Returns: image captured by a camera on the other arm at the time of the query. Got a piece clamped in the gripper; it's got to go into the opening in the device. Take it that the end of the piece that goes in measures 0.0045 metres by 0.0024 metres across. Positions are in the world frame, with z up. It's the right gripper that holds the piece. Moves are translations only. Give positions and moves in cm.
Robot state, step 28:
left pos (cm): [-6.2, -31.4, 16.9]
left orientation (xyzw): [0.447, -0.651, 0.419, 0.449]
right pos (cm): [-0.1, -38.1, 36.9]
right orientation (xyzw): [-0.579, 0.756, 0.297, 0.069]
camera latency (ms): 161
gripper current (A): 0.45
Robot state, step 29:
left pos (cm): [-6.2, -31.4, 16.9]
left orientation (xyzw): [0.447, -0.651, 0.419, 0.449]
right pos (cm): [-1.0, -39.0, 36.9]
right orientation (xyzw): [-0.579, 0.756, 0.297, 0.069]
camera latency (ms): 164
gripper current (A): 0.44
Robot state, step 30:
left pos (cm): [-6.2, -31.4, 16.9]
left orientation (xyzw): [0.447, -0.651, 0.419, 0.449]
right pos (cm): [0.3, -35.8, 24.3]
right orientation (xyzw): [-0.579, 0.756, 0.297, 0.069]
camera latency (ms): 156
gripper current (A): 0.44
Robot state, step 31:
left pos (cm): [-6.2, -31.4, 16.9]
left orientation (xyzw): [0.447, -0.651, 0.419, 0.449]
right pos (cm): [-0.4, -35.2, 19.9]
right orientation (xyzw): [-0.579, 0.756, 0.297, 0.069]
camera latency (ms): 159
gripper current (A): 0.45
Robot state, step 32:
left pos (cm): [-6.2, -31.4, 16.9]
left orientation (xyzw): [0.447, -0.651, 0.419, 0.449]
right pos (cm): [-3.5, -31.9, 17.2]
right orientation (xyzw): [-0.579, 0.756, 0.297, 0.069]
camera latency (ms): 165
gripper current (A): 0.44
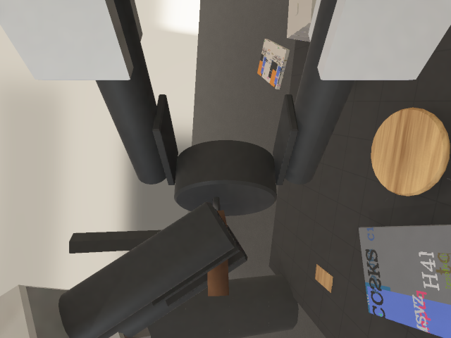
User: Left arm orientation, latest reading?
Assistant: [0.447, -0.651, 0.419, 0.449]
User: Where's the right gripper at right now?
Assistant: [-3.5, -31.9, 17.2]
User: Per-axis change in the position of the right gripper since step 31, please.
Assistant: [-3.1, 3.3, -2.7]
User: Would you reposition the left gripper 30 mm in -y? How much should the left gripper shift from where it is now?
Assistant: [0.0, -3.0, 0.0]
